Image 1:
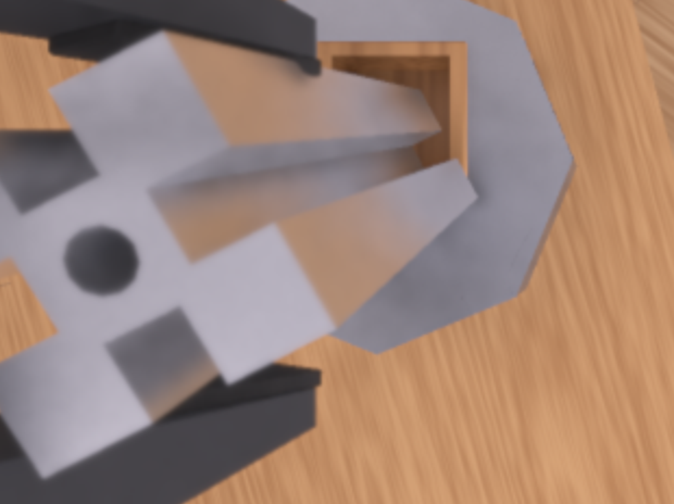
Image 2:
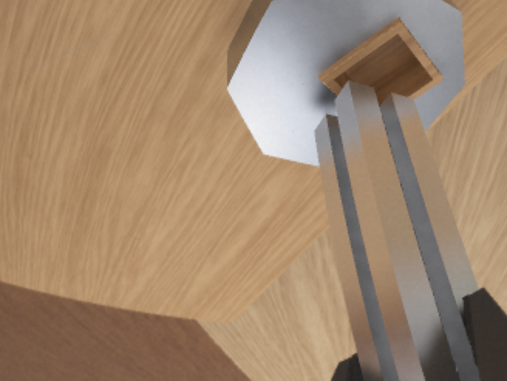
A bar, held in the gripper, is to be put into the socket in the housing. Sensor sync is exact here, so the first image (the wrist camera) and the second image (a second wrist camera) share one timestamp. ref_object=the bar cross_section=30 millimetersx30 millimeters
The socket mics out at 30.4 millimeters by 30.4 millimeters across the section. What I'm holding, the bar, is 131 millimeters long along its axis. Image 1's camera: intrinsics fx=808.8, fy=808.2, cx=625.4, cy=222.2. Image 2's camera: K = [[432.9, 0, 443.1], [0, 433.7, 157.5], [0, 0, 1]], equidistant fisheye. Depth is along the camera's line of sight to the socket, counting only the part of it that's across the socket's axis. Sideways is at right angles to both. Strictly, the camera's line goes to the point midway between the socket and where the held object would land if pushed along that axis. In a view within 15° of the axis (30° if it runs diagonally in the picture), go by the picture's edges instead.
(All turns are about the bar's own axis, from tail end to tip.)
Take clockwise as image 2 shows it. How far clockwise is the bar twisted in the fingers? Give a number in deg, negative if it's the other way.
-27
